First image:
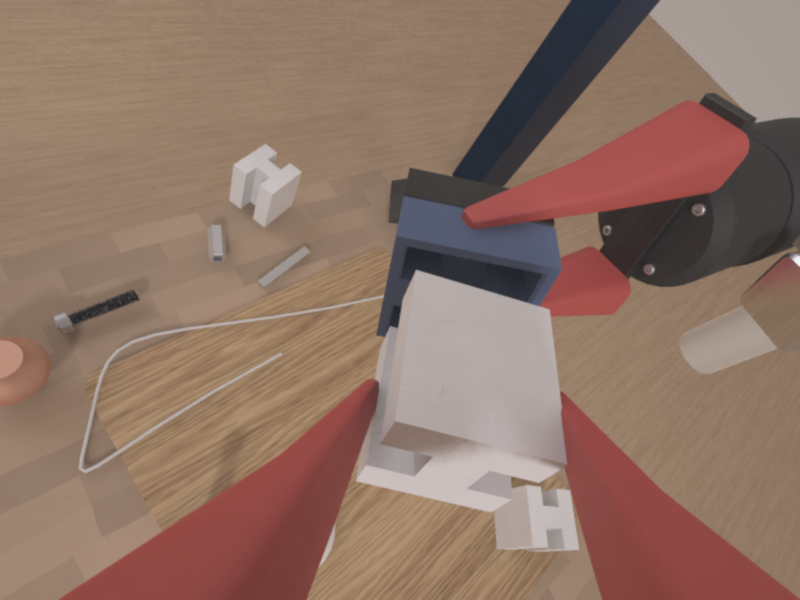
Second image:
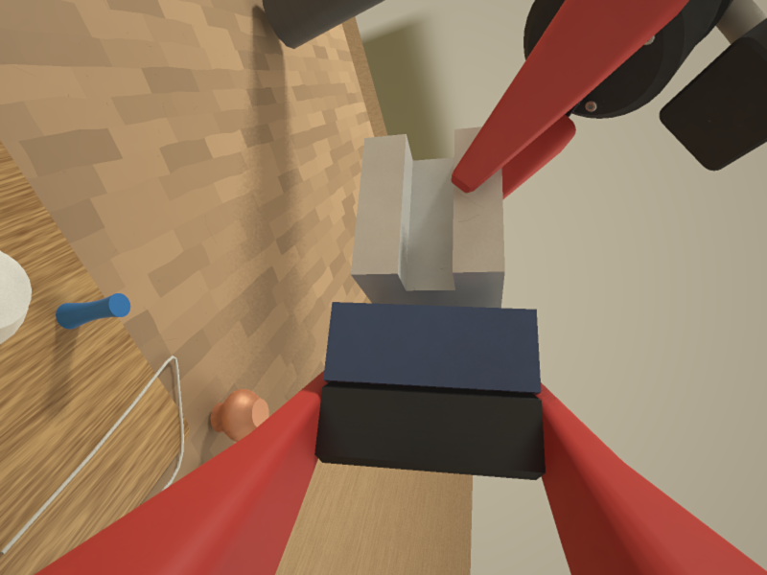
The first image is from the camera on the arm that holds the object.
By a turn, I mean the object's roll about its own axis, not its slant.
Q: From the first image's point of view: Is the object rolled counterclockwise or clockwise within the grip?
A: Clockwise

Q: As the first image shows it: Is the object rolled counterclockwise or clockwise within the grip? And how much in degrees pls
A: Clockwise, 21°
